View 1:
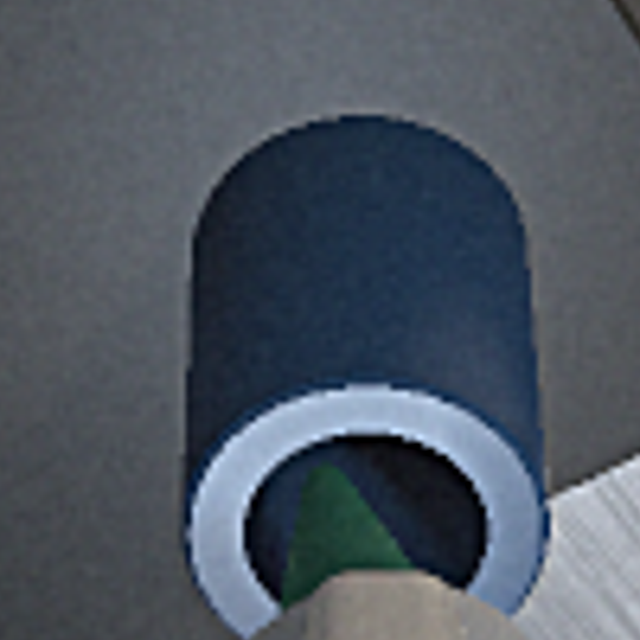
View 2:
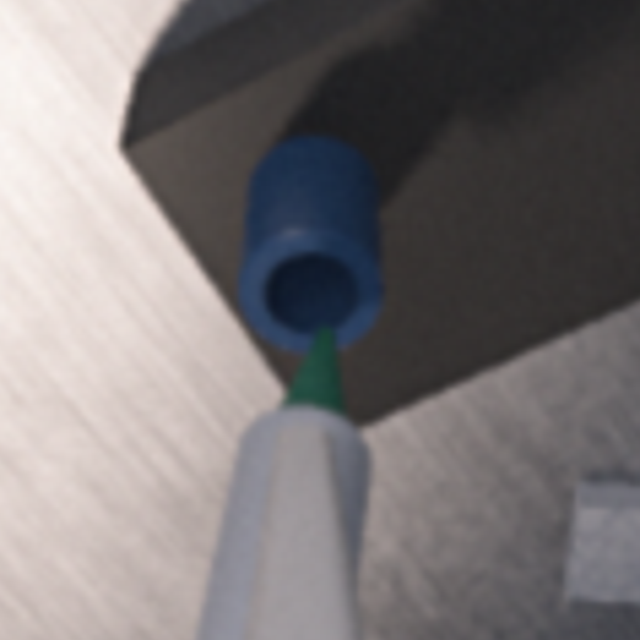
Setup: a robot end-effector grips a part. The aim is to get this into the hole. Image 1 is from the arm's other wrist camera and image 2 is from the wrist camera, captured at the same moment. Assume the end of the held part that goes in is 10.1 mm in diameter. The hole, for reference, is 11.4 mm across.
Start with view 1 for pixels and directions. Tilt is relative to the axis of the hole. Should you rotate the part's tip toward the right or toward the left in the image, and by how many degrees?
Toward the right, 6°
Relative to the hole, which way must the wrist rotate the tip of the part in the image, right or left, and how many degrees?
Right, 6 degrees
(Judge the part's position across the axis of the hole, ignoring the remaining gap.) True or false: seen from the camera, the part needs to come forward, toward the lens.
False
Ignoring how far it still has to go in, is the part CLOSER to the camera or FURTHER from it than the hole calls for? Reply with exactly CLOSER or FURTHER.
CLOSER
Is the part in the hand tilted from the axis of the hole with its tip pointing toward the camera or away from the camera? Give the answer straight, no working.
Away
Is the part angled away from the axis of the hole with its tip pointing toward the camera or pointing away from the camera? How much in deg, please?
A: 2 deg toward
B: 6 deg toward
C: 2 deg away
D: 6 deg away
D
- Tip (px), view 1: [324, 484]
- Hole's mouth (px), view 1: [365, 534]
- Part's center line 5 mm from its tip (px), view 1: [337, 540]
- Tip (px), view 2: [326, 334]
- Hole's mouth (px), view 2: [311, 294]
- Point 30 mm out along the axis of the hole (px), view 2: [307, 454]
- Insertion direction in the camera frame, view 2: [0.02, -0.44, 0.90]
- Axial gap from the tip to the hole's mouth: 2.0 mm
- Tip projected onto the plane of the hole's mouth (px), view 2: [326, 325]
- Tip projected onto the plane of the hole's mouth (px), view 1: [324, 458]
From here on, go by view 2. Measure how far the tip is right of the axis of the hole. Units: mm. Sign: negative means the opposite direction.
1.9
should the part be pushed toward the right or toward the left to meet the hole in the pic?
toward the left
